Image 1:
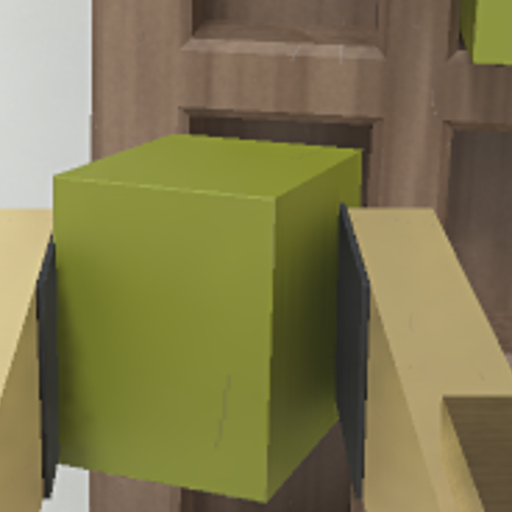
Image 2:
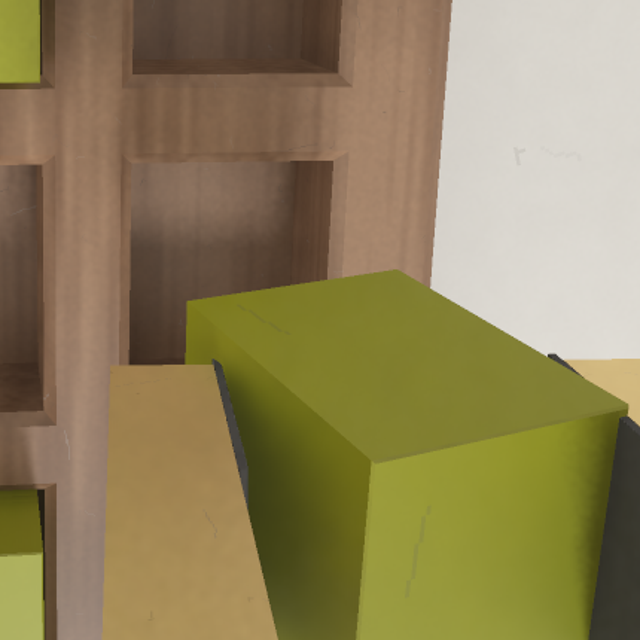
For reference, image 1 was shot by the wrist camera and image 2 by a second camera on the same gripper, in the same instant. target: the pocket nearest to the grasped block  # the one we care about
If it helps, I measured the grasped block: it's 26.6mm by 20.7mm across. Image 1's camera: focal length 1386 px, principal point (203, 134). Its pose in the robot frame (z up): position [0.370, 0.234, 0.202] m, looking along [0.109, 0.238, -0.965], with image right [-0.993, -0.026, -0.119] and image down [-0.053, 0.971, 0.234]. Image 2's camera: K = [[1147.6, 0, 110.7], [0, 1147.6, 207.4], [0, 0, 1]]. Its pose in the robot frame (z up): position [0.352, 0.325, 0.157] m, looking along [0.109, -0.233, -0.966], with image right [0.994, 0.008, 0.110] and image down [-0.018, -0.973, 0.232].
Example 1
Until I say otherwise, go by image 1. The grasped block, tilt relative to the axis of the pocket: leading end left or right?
Right

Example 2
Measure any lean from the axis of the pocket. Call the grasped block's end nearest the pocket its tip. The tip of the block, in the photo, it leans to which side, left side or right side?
right

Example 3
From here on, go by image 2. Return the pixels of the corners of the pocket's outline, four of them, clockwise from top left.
(132, 165), (337, 162), (323, 405), (129, 412)

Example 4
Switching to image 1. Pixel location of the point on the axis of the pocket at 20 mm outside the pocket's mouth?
(262, 289)

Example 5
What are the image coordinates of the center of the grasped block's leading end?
(262, 266)

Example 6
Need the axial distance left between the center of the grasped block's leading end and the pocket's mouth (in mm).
25.1 mm

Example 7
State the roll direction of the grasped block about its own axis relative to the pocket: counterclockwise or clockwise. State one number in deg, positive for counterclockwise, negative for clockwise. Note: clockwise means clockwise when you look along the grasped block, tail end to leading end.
1.3

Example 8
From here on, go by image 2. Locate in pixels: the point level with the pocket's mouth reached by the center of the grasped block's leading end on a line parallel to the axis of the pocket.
(228, 327)

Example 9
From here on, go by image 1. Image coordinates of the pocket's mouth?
(275, 234)

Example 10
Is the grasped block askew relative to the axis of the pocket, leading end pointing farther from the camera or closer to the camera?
Farther

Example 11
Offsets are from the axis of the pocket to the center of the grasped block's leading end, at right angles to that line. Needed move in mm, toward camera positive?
-4.4 mm

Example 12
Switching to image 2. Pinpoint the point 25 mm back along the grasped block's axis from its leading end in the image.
(462, 582)

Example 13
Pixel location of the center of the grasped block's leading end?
(286, 420)

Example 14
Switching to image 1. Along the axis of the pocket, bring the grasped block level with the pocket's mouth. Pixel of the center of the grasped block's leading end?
(278, 199)

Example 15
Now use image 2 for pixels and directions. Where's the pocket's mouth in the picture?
(231, 289)

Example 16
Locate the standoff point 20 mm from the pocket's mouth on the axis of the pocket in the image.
(277, 353)
